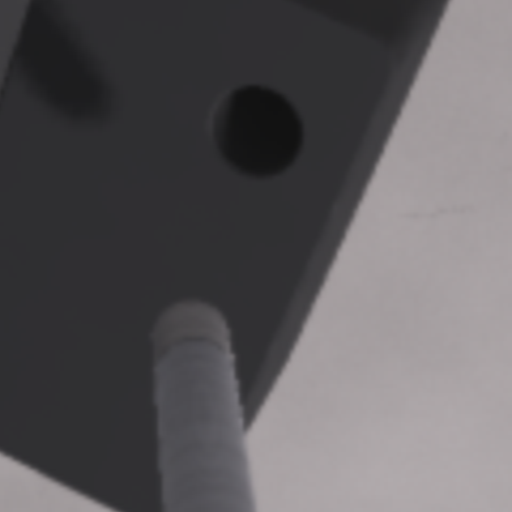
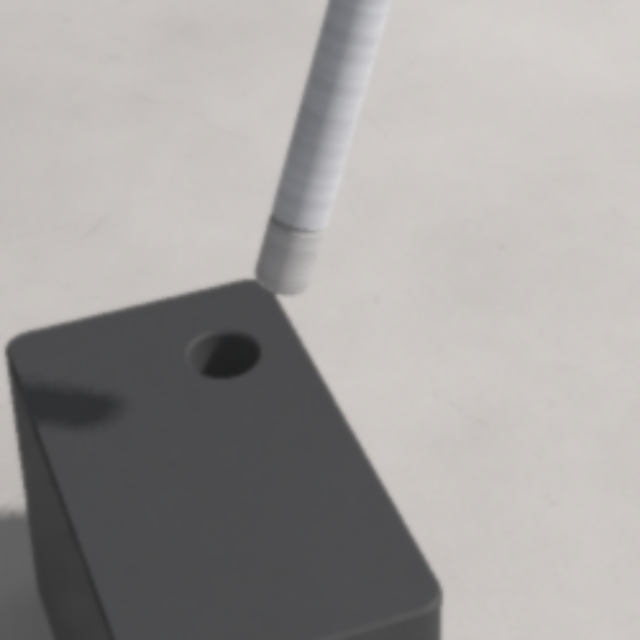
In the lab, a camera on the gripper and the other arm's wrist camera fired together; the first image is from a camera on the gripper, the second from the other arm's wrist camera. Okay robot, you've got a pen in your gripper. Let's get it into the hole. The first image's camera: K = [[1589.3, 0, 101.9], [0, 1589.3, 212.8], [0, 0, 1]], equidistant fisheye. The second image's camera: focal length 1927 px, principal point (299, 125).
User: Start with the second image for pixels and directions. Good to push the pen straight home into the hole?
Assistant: Not yet. Swing the pen's back end 16.0° to the left and 11.9° toward the viewer, pivoting on its leading end. Move the pen 8 mm to the left and 12 mm away from the viewer. Then slide it straight in.
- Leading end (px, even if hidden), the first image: (189, 330)
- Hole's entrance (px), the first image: (255, 130)
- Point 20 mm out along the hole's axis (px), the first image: (201, 192)
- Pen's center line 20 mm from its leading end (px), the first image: (200, 429)
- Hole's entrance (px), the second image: (223, 353)
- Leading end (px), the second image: (279, 285)
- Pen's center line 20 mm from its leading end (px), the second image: (319, 145)
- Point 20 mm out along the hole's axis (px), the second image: (217, 239)
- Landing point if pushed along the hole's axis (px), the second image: (283, 407)
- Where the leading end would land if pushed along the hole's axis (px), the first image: (245, 253)

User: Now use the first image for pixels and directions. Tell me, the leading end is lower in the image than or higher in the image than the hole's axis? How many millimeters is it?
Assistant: 14 mm lower
